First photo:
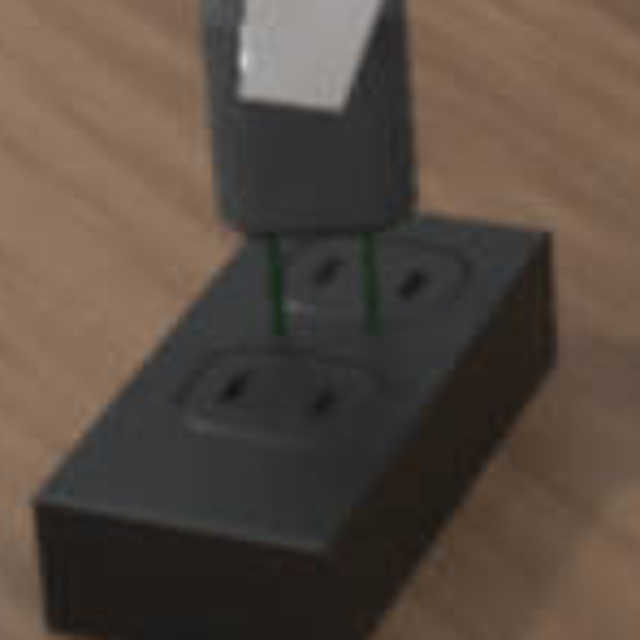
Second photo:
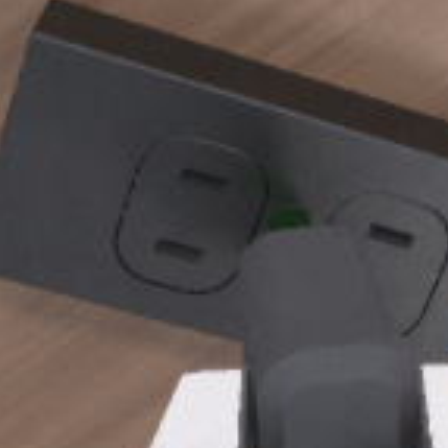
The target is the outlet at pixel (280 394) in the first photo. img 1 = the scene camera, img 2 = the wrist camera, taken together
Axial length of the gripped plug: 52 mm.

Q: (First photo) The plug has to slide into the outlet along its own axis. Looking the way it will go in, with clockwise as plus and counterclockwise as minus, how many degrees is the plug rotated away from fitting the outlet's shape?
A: -23°

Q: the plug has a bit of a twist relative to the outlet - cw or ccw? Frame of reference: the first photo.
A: ccw

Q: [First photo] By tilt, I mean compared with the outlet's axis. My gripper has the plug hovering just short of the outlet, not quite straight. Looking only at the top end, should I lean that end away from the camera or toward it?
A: Toward the camera.

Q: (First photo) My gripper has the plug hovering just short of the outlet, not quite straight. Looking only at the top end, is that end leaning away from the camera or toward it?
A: Away from the camera.

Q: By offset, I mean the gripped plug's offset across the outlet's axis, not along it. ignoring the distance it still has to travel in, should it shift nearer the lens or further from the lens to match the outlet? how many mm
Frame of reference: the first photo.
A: nearer the lens, 15 mm

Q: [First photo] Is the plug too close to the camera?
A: No.

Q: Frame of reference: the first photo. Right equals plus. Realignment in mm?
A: -7 mm

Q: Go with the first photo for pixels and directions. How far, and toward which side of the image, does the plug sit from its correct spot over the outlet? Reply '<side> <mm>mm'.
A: right 7mm

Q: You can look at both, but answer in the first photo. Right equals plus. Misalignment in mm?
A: 7 mm
